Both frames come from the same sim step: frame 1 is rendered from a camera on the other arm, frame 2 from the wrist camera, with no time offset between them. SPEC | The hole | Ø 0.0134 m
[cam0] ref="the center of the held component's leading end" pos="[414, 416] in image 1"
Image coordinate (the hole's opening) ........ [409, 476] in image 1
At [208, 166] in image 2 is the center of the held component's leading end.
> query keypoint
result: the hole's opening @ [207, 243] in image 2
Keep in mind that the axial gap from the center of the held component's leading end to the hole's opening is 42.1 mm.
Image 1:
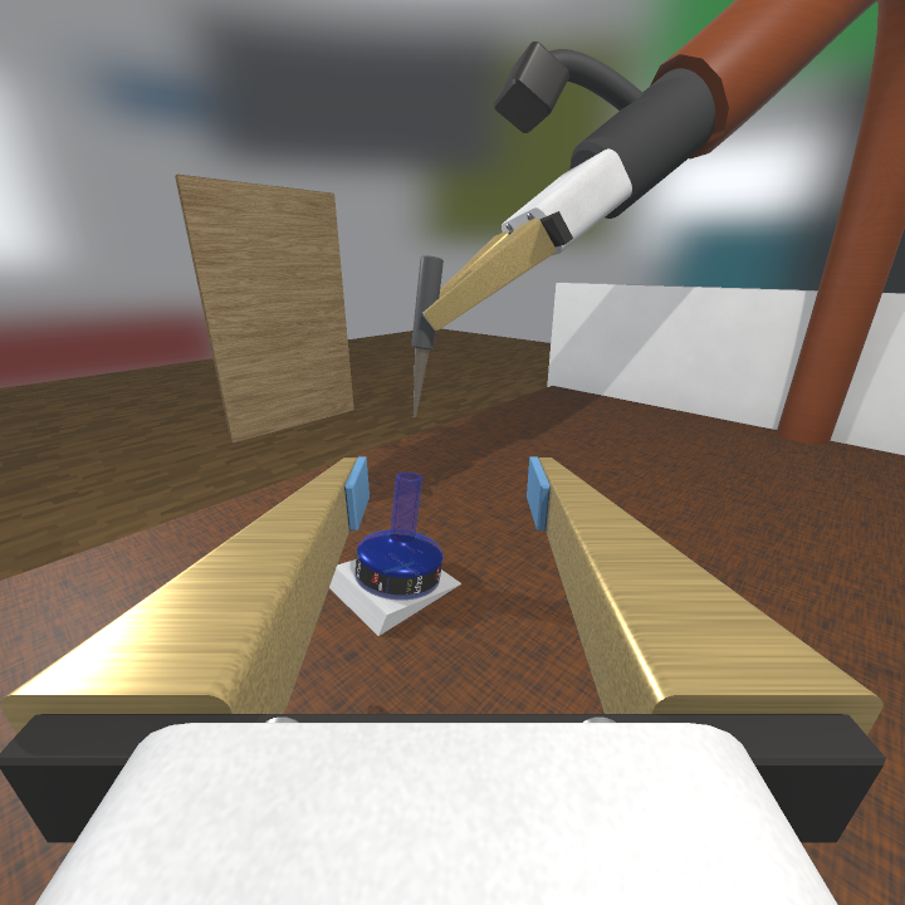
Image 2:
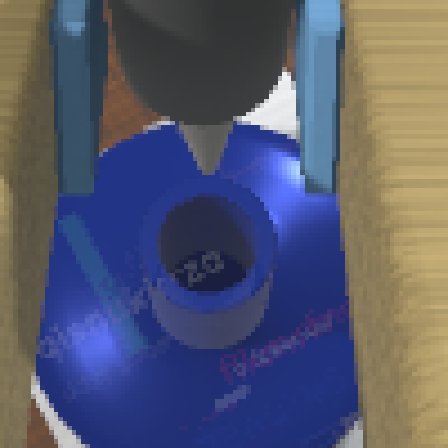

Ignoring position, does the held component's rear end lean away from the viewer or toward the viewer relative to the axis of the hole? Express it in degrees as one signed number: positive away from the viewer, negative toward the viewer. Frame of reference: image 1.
0
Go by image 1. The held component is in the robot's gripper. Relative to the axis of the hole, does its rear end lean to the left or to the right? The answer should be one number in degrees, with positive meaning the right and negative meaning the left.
0
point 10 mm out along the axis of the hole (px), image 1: [411, 462]
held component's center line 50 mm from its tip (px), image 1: [423, 340]
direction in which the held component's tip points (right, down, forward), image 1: [-0.13, 0.95, 0.28]
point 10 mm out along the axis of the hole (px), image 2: [207, 230]
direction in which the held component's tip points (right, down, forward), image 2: [0.01, 0.37, 0.93]
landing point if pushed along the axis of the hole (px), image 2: [209, 233]
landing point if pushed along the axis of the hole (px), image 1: [407, 475]
